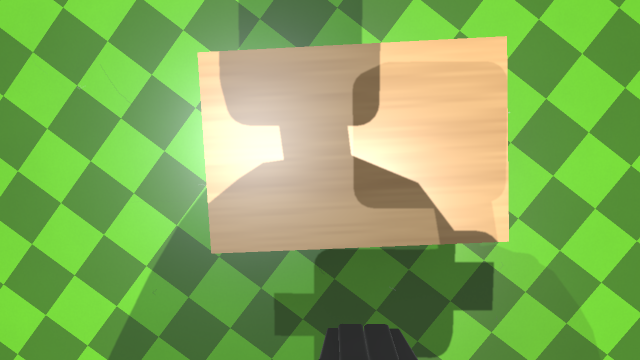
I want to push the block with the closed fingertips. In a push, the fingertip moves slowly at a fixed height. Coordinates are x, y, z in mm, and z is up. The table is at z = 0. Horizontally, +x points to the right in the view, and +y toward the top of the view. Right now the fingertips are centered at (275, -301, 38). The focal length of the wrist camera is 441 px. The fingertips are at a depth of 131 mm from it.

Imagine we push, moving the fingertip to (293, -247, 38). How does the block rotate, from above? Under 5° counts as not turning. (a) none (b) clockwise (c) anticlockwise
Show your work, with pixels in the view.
The push goes from (363, 354) to (427, 172).
In the view, it goes mostly up.
The center of mass is at (350, 146).
The push's line passes right of the center of mass.
Pushing up, right of the center of mass, turns it counterclockwise.
Answer: c
